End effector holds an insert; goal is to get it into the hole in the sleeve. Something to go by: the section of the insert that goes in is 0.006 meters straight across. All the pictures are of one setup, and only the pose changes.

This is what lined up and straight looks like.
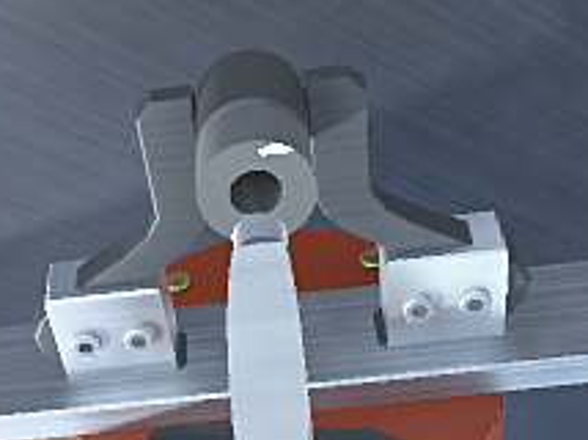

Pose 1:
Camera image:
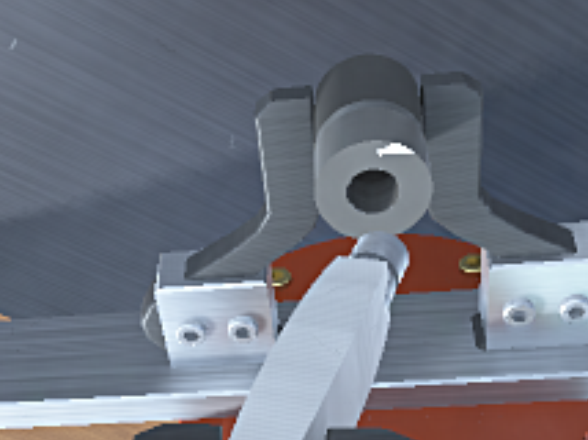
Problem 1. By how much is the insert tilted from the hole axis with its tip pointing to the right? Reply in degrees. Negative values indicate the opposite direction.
18
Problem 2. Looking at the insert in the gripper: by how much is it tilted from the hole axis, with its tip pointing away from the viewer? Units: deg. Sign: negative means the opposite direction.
4
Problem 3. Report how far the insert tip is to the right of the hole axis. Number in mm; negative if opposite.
0.5
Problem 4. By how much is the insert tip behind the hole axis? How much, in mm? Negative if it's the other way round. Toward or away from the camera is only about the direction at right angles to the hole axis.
-1.7
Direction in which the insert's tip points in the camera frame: [0.39, -0.59, 0.71]
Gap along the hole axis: 15.1 mm

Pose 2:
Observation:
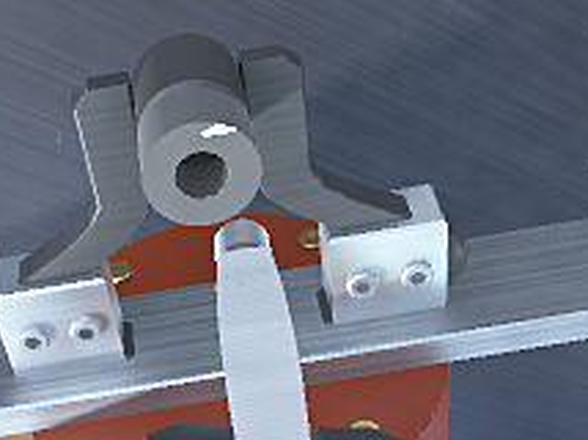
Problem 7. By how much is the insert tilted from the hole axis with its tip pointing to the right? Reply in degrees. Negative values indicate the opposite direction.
1
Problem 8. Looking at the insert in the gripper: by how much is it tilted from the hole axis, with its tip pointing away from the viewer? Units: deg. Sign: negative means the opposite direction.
2
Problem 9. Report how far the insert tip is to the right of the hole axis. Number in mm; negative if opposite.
3.0
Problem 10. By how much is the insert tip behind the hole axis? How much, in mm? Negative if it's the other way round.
3.0
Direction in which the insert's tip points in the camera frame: [-0.05, -0.64, 0.77]
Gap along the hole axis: 9.8 mm

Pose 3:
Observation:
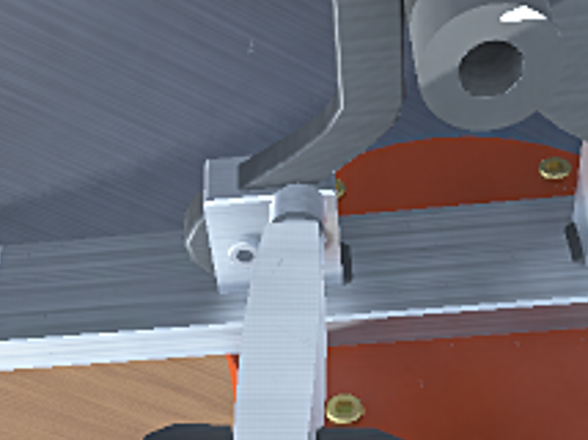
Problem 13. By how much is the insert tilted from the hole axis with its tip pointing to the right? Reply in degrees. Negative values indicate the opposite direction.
5
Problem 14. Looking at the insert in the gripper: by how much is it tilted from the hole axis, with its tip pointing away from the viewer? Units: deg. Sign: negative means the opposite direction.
-4
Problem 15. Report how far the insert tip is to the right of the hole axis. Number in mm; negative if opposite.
-21.0
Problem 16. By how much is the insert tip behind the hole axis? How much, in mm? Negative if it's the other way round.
11.3
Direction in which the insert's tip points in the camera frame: [0.12, -0.75, 0.65]
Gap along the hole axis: 1.6 mm

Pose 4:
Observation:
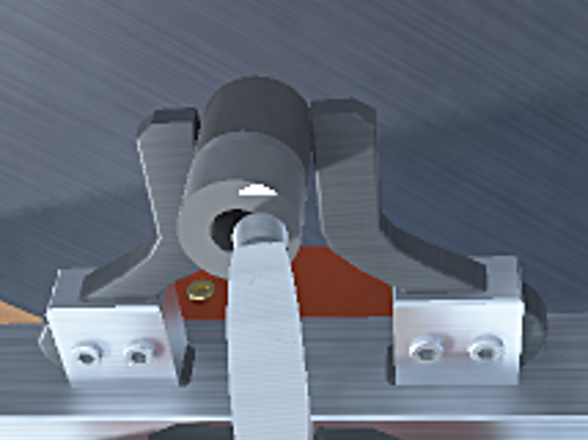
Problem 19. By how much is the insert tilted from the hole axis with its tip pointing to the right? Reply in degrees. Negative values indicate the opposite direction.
-8
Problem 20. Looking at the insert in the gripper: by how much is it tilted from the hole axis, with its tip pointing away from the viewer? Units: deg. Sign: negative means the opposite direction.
3
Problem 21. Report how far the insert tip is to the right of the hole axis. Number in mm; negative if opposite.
2.3
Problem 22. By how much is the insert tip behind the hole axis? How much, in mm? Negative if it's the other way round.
-1.1
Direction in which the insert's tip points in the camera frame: [0.01, -0.66, 0.75]
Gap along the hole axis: 1.1 mm

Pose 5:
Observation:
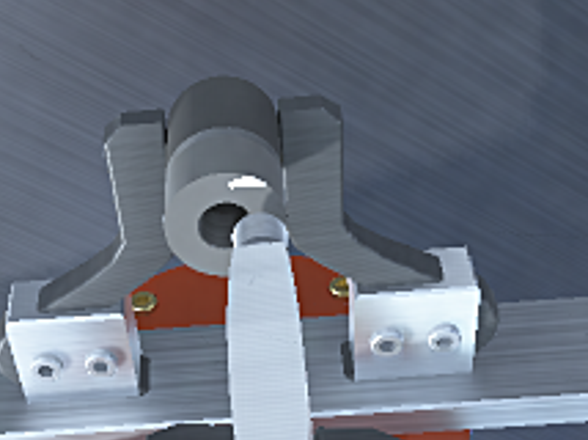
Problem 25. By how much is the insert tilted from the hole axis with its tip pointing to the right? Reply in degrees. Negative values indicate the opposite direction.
0
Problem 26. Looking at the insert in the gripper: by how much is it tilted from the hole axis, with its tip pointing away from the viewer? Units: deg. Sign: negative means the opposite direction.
0
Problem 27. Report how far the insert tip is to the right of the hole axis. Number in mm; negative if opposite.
3.7
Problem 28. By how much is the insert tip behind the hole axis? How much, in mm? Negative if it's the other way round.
-0.5
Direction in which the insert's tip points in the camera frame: [0.01, -0.66, 0.75]
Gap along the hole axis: 2.6 mm

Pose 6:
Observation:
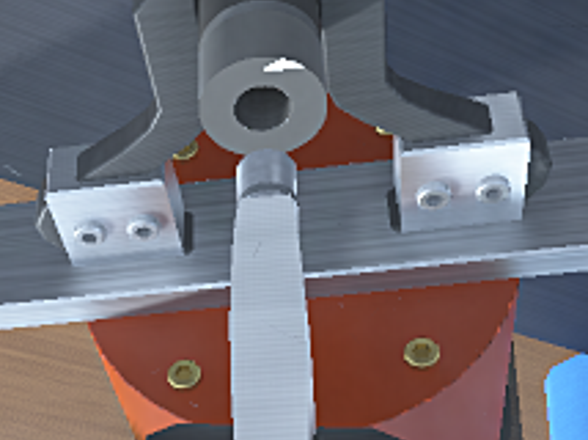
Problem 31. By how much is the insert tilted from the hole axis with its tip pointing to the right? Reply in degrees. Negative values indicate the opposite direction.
1
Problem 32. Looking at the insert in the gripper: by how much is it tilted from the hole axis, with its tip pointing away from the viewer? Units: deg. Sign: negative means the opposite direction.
-5
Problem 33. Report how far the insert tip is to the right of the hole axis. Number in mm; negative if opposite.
0.1
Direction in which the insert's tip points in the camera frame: [0.01, -0.85, 0.53]
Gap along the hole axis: 9.1 mm

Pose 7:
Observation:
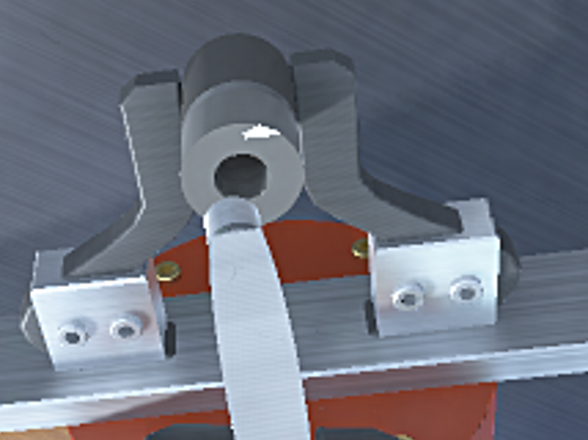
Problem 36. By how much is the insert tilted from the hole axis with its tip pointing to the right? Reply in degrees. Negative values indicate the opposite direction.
-5
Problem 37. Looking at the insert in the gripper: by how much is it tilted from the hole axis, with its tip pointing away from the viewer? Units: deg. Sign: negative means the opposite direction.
-5
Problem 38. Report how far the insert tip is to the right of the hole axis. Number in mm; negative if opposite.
-1.4
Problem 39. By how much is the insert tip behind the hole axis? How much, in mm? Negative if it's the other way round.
0.0
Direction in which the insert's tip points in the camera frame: [-0.09, -0.71, 0.70]
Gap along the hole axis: 7.8 mm
